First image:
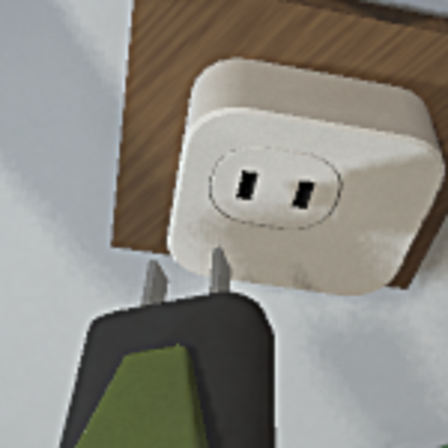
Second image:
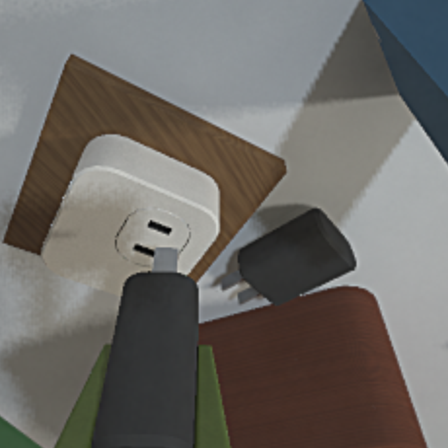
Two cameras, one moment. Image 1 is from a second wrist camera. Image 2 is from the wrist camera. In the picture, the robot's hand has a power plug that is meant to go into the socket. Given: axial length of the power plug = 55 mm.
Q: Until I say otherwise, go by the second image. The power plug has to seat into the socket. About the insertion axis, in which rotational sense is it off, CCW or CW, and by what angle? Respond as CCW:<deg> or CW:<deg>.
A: CCW:28
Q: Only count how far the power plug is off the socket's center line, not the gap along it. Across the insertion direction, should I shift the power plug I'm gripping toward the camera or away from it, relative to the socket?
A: I should shift it away from the camera.
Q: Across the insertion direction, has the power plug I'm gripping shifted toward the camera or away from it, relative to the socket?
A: It has shifted toward the camera.
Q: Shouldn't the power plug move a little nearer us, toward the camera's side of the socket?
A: No
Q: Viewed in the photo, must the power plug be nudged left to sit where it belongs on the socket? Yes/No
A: Yes
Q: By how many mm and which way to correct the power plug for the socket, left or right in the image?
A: 6.0 mm left
